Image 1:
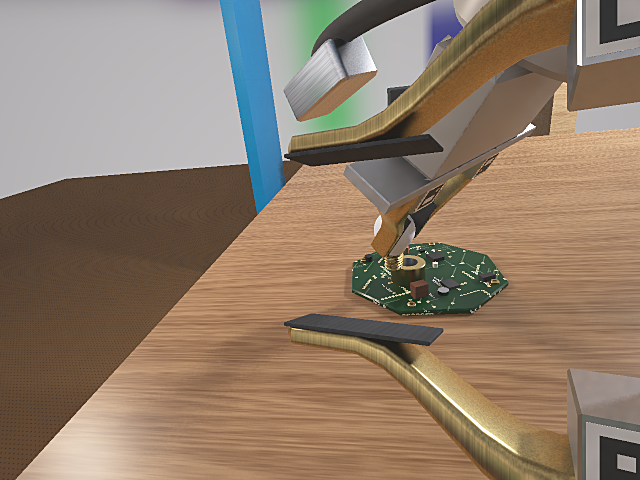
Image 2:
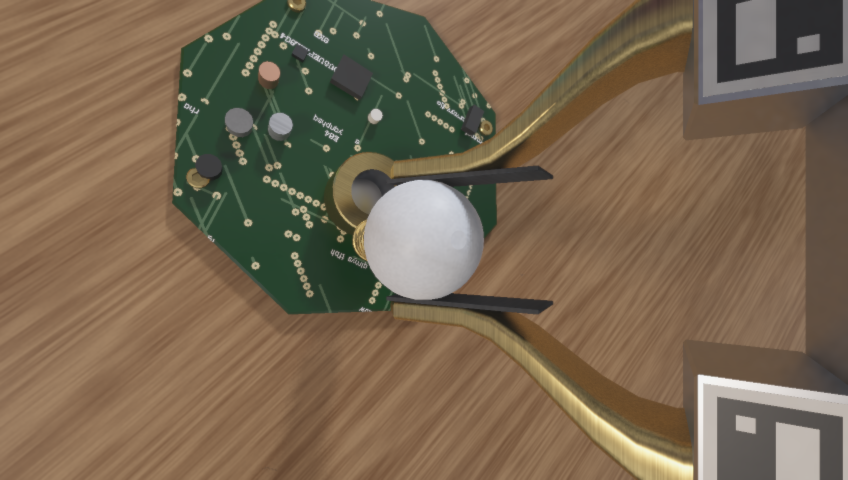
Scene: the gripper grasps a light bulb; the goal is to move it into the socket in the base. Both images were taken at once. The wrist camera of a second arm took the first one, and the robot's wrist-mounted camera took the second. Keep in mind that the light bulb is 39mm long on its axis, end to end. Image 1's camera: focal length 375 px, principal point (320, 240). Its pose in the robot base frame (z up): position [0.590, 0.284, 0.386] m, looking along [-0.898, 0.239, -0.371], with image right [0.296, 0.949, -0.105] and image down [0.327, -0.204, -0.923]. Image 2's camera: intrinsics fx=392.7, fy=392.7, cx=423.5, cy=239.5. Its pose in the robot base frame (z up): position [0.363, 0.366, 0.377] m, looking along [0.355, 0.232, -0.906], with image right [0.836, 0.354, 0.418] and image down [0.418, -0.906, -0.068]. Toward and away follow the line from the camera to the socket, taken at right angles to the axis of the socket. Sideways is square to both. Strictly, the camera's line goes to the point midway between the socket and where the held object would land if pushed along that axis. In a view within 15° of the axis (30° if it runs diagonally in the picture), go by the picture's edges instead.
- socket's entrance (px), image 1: (407, 262)
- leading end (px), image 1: (393, 266)
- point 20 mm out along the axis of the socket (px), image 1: (407, 234)
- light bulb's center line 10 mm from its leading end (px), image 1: (393, 253)
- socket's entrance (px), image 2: (374, 192)
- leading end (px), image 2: (372, 239)
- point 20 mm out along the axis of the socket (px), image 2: (400, 176)
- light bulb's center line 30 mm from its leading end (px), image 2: (431, 239)
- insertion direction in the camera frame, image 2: [-0.42, 0.07, 0.91]
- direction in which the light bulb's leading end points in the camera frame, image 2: [-0.52, 0.00, 0.86]
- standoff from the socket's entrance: 2.0 mm
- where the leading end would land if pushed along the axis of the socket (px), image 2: (370, 240)
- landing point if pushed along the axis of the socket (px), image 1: (393, 268)
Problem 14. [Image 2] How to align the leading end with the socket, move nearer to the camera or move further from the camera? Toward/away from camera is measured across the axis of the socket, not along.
further
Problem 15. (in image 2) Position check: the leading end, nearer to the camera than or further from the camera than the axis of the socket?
nearer
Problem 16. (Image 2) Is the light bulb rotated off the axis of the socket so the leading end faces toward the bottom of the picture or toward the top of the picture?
up
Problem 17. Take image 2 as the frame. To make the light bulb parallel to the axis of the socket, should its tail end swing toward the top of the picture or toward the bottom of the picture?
up
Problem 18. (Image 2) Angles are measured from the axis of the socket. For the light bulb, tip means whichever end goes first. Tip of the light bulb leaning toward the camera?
Yes
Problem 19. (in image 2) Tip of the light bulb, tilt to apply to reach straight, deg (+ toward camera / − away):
-4°
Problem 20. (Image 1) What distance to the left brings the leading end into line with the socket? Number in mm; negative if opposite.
-9.4
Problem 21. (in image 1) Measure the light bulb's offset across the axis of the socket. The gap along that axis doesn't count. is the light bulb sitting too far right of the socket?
no
